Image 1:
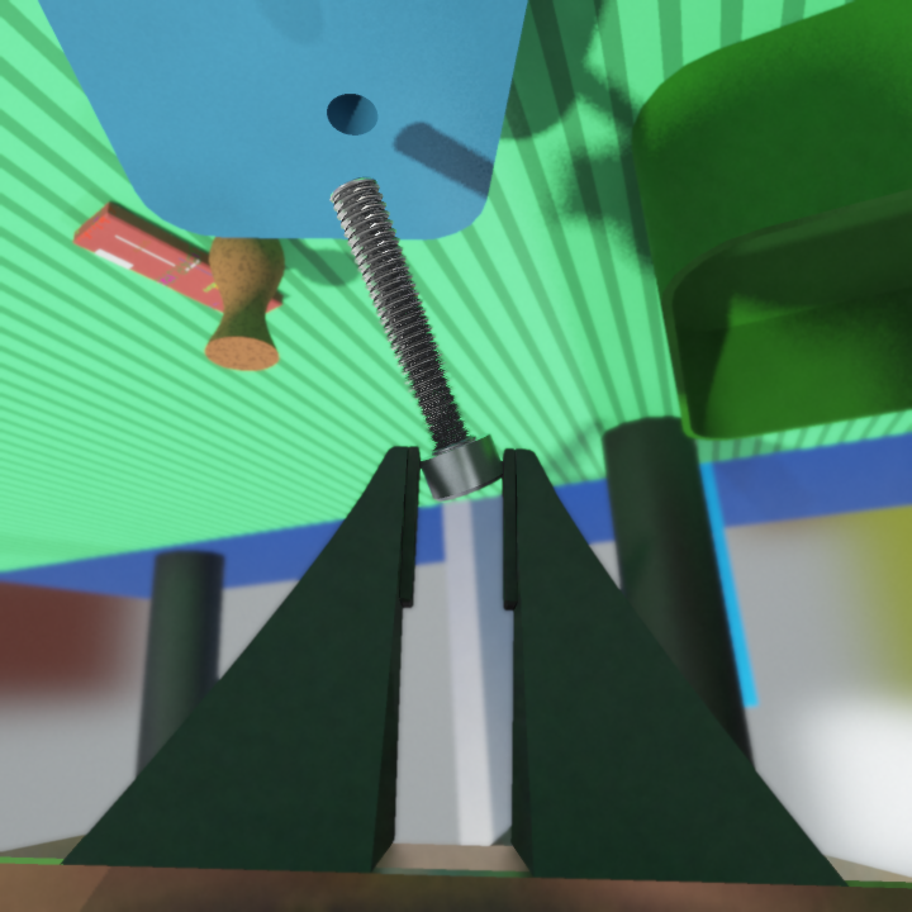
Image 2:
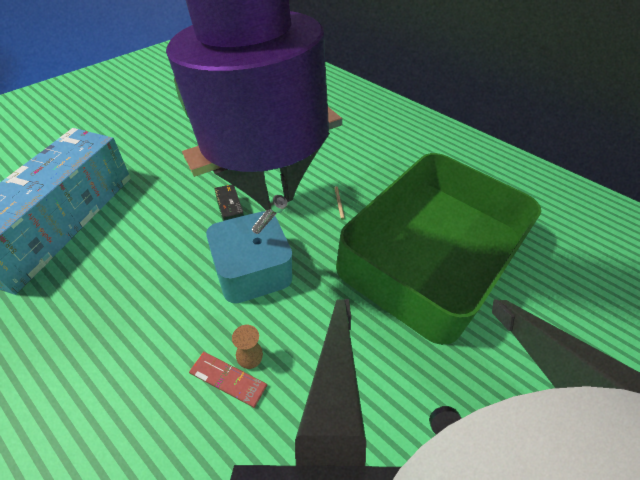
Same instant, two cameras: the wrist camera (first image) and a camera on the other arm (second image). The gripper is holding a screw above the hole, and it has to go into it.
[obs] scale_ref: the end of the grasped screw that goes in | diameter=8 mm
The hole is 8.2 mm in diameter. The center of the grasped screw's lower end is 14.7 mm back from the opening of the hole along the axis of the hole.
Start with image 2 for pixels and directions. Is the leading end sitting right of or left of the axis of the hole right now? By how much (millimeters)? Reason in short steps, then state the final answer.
Leading end at (256, 230), hole at (257, 241)
Gap along the axis ≈ 14.7 mm
Pushed straight in, it lands at (257, 241)
Its miss has a component of 0.0 px right
Scale that way ≈ 1.15 px/mm
Offset = 0.0 / 1.15 = 0.0 mm
Answer: 0.0 mm

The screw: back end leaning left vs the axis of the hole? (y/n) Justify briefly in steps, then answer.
Leading end at (256, 230)
50 mm back along its center line: (280, 201)
If it were straight, that would be at (251, 185)
The difference has a component of 27.7 px right
At about 1.34 px/mm, that's 27.7 / 1.34 = 20.7 mm
Its back end leans asin(20.7 / 50) = 24° that way, so its leading end points left
Answer: No

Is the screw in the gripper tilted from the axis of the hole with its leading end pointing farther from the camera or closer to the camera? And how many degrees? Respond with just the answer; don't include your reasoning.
Farther, 17°
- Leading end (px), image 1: (353, 188)
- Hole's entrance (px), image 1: (352, 115)
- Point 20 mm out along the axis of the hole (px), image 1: (353, 216)
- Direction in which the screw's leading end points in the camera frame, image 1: [-0.36, -0.93, -0.07]
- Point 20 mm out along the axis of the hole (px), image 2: (255, 225)
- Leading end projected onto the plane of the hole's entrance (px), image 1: (352, 115)

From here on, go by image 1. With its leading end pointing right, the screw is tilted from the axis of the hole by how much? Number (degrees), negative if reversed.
-21

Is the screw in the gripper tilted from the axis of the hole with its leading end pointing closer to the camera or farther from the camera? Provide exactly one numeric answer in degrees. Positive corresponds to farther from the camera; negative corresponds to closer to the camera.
-21

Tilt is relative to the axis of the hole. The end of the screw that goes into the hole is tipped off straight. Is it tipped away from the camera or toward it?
toward
